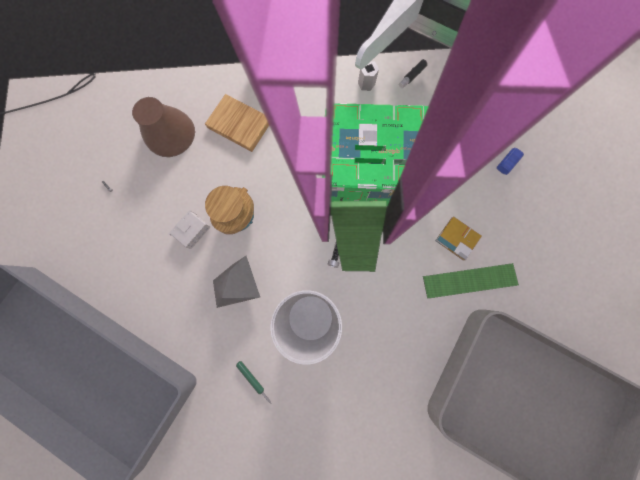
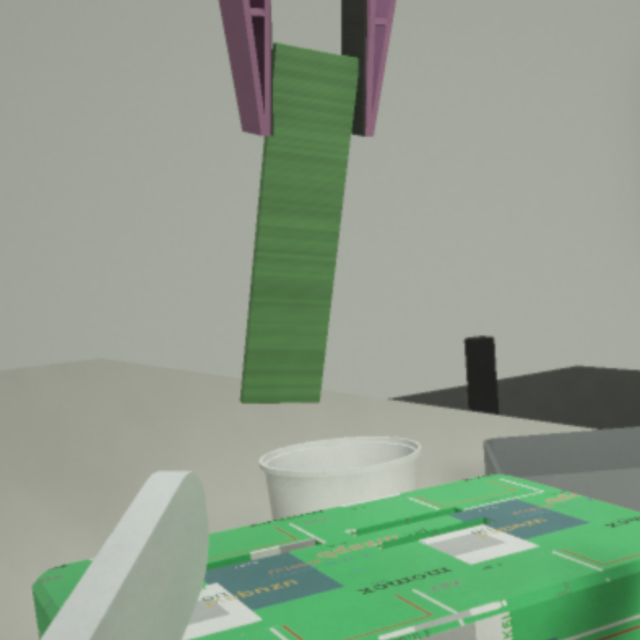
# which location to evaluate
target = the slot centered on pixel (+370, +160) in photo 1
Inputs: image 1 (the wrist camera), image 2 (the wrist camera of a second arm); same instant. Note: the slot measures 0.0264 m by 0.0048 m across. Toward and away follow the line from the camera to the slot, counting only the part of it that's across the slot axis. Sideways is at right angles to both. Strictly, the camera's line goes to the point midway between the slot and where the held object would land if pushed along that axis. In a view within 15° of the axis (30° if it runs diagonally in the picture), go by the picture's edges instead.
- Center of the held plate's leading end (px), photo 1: [358, 269]
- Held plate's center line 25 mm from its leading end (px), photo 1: [358, 259]
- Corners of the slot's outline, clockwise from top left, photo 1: [354, 157], [385, 158], [385, 164], [354, 163]
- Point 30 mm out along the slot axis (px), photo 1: [376, 143]
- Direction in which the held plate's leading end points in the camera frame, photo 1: [0.13, 0.38, 0.92]
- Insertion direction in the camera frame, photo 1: [0.01, 0.17, 0.99]
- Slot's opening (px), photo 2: [407, 520]
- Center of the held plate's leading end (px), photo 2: [280, 402]
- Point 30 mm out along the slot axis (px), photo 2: [396, 380]
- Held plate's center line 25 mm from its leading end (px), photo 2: [289, 319]
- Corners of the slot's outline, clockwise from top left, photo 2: [346, 530], [454, 506], [465, 510], [356, 535]
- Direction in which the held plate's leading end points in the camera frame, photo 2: [-0.15, 0.95, 0.27]
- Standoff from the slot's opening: 0.0149 m
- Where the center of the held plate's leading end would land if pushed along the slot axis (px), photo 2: [285, 451]
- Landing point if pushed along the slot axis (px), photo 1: [356, 271]
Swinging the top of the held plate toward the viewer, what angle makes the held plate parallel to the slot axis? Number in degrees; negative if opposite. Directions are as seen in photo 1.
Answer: 8
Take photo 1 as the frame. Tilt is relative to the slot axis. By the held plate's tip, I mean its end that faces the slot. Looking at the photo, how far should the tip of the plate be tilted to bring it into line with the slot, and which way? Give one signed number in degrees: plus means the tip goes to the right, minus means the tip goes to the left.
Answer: -12°
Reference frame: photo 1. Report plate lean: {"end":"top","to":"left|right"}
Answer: {"end":"top","to":"left"}
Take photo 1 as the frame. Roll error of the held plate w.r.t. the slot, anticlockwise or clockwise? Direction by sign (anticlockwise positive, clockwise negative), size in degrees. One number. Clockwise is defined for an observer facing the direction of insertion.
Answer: 0
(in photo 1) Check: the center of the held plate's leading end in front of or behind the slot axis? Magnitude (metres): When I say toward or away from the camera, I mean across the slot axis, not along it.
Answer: 0.0884 m in front
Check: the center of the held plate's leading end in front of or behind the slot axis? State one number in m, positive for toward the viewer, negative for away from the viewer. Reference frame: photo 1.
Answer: 0.0884
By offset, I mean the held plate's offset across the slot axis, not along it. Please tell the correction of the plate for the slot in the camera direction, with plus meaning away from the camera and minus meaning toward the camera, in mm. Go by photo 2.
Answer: -89.4 mm
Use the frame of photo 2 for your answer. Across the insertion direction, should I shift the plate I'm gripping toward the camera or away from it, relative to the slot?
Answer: I should shift it toward the camera.
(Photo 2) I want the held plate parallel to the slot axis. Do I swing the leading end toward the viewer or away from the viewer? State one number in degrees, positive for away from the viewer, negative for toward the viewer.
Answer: -9
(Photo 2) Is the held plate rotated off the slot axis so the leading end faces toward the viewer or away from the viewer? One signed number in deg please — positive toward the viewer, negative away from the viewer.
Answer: -9
